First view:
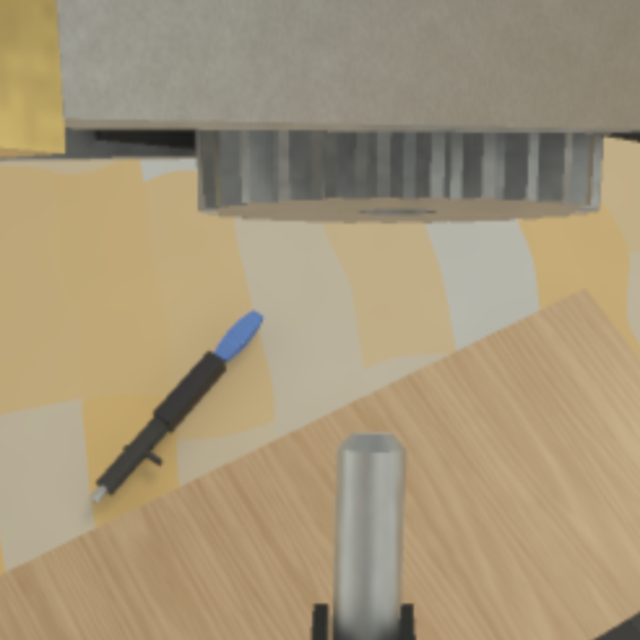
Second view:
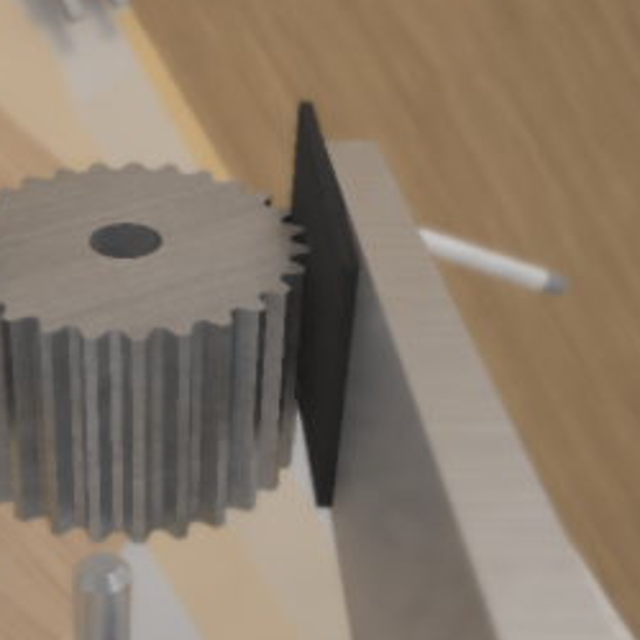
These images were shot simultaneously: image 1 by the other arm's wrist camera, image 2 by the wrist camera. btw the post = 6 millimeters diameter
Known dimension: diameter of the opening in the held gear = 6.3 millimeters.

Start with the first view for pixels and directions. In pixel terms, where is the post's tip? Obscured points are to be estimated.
(372, 433)
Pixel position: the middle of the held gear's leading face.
(398, 212)
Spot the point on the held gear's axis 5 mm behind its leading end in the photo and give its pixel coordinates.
(399, 141)
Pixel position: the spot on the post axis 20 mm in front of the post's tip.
(379, 172)
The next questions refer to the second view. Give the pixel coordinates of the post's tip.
(101, 563)
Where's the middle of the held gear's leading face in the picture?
(127, 430)
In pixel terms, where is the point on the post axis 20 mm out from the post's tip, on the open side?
(100, 397)
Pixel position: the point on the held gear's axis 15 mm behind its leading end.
(126, 291)
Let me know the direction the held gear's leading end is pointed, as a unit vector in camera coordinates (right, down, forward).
[0.01, 0.86, 0.51]
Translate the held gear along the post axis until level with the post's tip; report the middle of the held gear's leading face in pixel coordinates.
(126, 570)
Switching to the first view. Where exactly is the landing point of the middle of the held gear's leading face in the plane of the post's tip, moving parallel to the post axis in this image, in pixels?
(390, 435)
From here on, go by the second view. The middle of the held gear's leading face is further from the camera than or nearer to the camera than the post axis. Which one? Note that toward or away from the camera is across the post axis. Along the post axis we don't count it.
nearer
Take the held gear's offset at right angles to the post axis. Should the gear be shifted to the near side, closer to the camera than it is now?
No
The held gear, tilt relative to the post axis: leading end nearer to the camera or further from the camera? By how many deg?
further, 1°
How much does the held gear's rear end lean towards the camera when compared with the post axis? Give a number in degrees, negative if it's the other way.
+1
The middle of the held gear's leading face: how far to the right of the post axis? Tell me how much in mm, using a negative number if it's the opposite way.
+2.5
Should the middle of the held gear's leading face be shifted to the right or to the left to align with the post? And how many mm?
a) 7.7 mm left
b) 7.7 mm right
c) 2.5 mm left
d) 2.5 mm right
c
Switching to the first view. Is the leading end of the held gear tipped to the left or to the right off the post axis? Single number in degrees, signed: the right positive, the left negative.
+1
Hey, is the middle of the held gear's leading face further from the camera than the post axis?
no
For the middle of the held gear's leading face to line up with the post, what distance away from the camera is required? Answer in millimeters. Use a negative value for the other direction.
+2.2
